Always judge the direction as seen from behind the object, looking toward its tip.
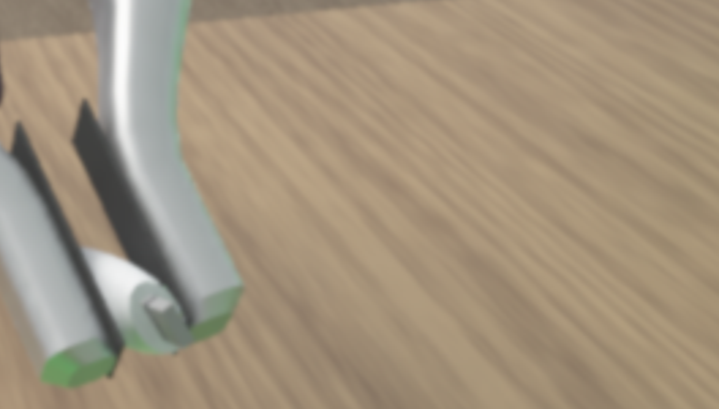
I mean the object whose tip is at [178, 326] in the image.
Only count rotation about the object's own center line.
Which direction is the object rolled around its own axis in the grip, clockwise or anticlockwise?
Clockwise

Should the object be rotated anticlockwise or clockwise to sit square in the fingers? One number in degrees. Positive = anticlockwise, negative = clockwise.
+16.3
